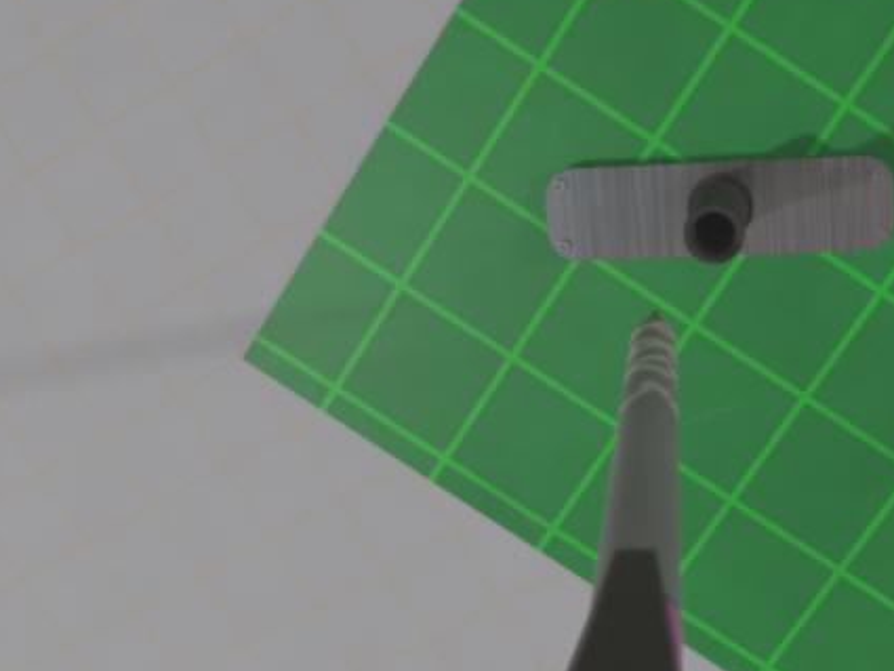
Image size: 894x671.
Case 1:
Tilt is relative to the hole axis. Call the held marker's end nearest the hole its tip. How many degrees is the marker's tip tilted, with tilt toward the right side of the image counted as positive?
-5°
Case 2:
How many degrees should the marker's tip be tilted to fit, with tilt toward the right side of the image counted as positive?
5°
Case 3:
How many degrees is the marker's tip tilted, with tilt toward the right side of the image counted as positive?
-5°
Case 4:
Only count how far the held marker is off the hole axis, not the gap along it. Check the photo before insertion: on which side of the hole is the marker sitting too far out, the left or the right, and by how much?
The left, 9.0 mm
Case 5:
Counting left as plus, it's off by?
9.0 mm
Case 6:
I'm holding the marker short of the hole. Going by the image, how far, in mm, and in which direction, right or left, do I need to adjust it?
9.0 mm, right
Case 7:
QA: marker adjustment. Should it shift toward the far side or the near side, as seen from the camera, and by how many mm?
Near side, 20.5 mm
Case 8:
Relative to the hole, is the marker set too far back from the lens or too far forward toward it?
Too far back from the lens, 20.5 mm.
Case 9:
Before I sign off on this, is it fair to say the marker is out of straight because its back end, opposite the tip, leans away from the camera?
No
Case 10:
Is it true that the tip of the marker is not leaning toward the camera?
Yes
